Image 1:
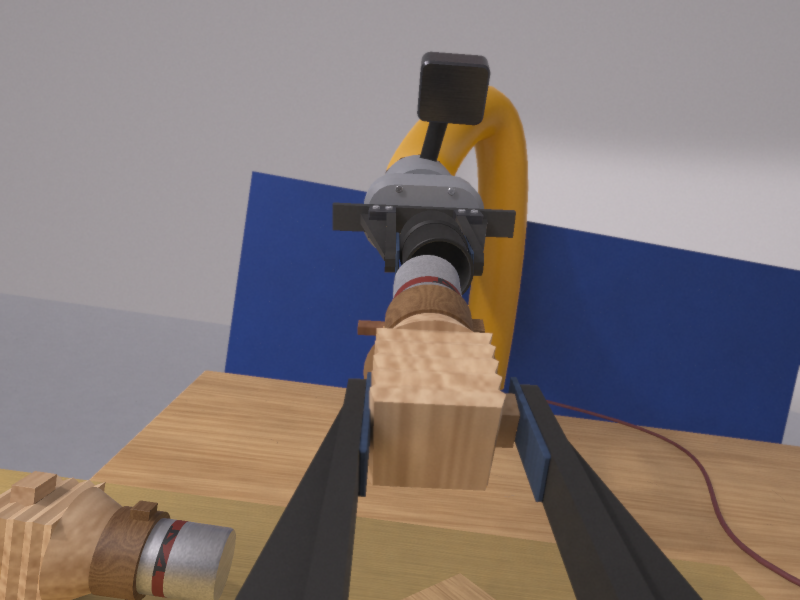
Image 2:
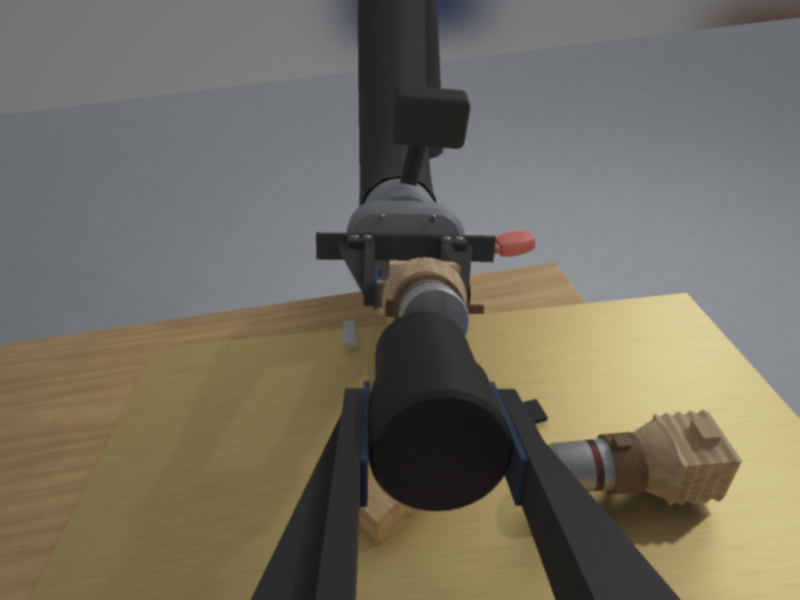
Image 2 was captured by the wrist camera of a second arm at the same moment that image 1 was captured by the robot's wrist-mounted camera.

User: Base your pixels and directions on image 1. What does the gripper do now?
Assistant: Tilt the gripped object's tail end 4.2° right and 10.7° toward the camera, pivoting on its tip. Shift the gripped object 5.7 mm right and 3.9 mm away from the camera. Then slide it straight in.
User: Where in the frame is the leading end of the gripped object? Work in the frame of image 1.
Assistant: [426, 282]
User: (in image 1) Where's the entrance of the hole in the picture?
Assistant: [438, 272]
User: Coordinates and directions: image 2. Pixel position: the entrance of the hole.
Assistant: [422, 354]
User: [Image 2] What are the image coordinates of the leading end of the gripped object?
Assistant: [435, 322]
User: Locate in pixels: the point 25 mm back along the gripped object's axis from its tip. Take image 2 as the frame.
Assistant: [429, 311]
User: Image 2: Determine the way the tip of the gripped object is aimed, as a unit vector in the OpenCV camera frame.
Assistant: [0.03, 0.15, -0.99]
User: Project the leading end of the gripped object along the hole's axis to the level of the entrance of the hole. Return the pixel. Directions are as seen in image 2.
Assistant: [442, 348]
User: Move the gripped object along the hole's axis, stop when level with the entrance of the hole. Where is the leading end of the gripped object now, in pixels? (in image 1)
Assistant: [423, 266]
